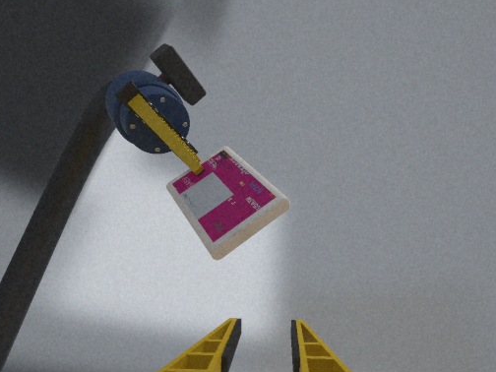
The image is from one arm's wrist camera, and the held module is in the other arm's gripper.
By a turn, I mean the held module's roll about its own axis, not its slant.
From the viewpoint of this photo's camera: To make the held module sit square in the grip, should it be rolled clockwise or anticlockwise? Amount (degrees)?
Anticlockwise, 10.7°
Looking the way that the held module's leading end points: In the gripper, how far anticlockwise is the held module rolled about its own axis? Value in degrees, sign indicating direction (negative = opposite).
10.7
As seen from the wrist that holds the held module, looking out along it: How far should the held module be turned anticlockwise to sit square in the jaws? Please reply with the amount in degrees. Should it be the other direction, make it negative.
-10.7
